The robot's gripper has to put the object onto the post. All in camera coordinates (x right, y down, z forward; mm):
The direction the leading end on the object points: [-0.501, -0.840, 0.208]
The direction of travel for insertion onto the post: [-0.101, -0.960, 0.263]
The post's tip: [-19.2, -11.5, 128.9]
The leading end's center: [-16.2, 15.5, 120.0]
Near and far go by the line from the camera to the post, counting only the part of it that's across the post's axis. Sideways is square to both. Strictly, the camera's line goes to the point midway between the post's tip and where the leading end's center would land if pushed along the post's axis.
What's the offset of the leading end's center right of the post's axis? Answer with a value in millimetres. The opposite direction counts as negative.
-0.1
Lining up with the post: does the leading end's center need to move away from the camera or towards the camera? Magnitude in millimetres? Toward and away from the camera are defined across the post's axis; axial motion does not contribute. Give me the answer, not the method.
Away, 1.5 mm
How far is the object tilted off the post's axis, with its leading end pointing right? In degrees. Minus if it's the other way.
-24
